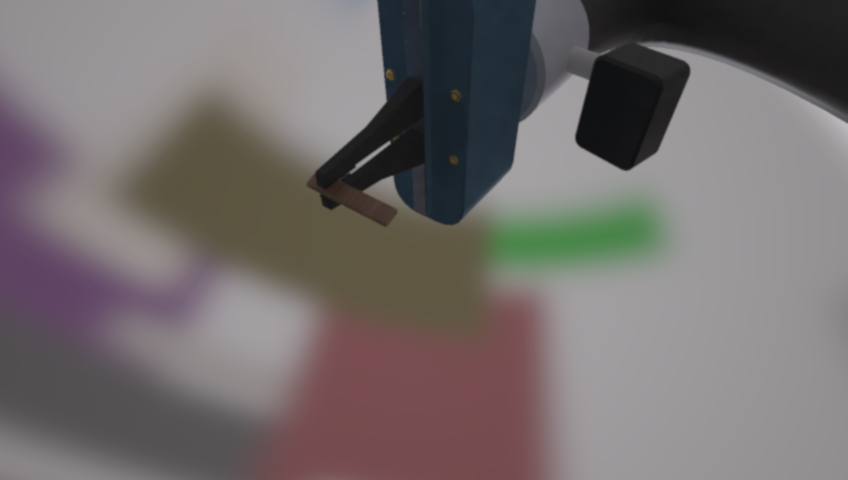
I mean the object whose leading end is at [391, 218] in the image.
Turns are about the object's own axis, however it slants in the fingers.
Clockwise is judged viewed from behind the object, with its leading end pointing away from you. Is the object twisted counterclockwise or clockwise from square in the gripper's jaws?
Clockwise
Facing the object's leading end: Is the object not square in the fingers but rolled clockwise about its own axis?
No
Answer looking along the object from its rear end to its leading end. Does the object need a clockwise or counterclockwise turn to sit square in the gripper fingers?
Counterclockwise
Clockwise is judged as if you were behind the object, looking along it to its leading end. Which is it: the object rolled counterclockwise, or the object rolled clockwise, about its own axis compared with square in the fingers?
Clockwise
